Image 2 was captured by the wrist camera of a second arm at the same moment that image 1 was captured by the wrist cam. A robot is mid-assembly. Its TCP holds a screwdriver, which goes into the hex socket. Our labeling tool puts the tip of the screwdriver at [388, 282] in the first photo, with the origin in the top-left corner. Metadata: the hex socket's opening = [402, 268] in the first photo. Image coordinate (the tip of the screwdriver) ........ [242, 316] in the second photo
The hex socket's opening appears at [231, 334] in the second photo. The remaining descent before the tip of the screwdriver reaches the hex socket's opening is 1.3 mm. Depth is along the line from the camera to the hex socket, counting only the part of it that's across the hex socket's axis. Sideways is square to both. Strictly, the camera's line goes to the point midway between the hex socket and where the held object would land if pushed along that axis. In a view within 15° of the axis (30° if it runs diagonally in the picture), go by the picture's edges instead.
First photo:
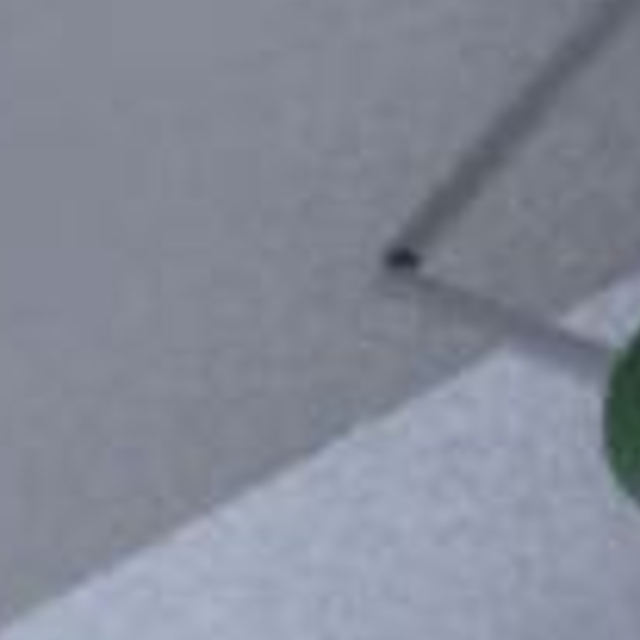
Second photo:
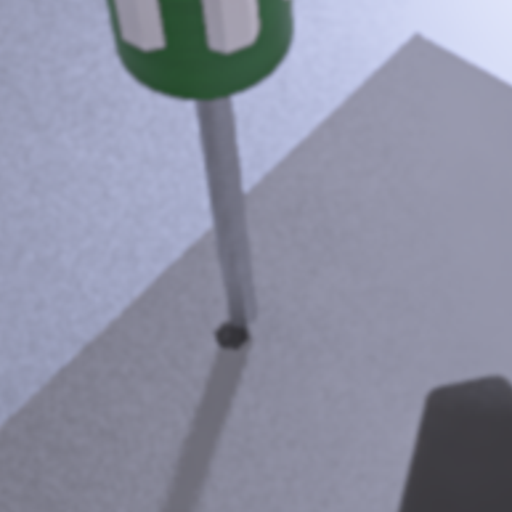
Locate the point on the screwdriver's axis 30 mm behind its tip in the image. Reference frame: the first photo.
[556, 349]
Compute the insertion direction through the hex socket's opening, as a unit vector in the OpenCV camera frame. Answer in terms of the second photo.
[0.03, 0.57, 0.82]
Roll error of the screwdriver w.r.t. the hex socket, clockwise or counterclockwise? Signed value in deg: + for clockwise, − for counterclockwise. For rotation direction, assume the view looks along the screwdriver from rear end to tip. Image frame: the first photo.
2.7
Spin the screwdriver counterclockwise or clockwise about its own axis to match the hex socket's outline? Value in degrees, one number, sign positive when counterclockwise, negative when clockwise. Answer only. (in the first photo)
2.7
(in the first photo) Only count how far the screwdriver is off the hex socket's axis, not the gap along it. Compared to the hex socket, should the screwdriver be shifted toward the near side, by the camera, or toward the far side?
Toward the far side, 1 mm.
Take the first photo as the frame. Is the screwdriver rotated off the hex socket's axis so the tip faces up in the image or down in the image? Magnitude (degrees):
Down, 3.2°
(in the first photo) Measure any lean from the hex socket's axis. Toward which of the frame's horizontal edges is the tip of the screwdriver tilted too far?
Toward the bottom edge
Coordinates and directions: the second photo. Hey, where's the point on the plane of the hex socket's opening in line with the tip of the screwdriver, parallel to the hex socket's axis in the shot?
[243, 322]
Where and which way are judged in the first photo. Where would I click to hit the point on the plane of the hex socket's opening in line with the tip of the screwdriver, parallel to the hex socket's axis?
[382, 278]
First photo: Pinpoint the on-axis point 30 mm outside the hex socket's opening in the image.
[559, 350]
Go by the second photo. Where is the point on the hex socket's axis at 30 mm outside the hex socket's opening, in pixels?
[210, 170]
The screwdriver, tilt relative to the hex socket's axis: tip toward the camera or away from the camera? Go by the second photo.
Away
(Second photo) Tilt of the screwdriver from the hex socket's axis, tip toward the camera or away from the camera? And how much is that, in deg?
Away, 3.1°
